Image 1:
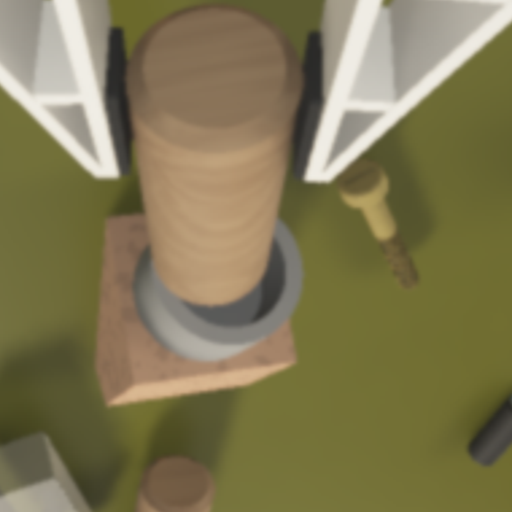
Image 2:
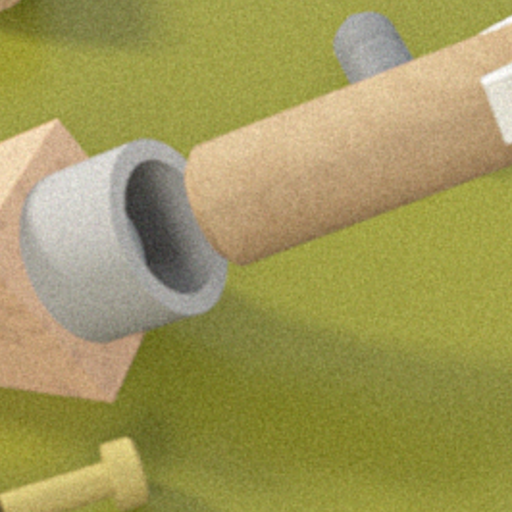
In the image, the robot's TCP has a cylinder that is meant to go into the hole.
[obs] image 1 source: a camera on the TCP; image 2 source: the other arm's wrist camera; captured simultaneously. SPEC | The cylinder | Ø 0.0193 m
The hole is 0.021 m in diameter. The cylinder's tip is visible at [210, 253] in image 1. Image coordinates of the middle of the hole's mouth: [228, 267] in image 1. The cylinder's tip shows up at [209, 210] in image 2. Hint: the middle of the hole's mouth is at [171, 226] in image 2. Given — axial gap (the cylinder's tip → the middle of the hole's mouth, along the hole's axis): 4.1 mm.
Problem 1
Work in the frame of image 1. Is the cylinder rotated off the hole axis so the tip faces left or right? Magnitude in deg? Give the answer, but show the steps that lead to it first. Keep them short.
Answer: Tip at [210, 253]
50 mm back along its center line: [213, 112]
If it were straight, that would be at [323, 144]
The difference has a component of 105.8 px left
At about 8.13 px/mm, that's 105.8 / 8.13 = 13.0 mm
Its back end leans asin(13.0 / 50) = 15° that way, so its tip points right
Final answer: right, 15°
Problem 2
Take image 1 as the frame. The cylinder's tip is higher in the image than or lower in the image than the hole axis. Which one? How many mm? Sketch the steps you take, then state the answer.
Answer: Tip at [210, 253], hole at [228, 267]
Gap along the axis ≈ 4.1 mm
Pushed straight in, it lands at [203, 259]
Its miss has a component of 6.3 px up in the image
Scale that way ≈ 5.62 px/mm
Offset = 6.3 / 5.62 = 1.1 mm
Final answer: higher, 1.1 mm
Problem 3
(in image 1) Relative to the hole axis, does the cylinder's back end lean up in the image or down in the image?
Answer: up
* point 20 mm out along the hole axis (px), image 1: [266, 235]
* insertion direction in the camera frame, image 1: [-0.29, 0.08, 0.95]
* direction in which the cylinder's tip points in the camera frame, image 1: [-0.03, 0.15, 0.99]
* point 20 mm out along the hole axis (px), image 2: [283, 186]
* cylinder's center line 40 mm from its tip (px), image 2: [456, 115]
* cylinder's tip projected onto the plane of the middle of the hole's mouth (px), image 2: [187, 218]
